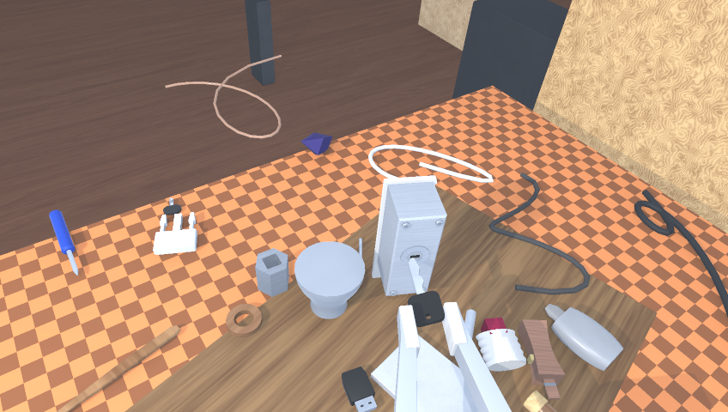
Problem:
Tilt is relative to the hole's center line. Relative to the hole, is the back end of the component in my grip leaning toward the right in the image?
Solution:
No
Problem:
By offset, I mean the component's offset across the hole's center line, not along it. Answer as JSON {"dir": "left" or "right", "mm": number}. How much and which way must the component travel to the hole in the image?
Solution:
{"dir": "right", "mm": 2.4}
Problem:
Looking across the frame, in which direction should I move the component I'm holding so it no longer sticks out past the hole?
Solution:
To the right.
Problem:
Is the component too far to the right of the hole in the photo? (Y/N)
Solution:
N
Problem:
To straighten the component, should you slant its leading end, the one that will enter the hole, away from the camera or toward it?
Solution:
away
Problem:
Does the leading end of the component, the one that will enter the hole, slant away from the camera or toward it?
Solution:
toward
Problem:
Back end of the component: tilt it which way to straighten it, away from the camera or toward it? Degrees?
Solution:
Toward the camera, 5°
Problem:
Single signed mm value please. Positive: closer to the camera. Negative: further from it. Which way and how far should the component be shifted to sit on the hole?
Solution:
-3.3
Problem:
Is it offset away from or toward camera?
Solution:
Toward
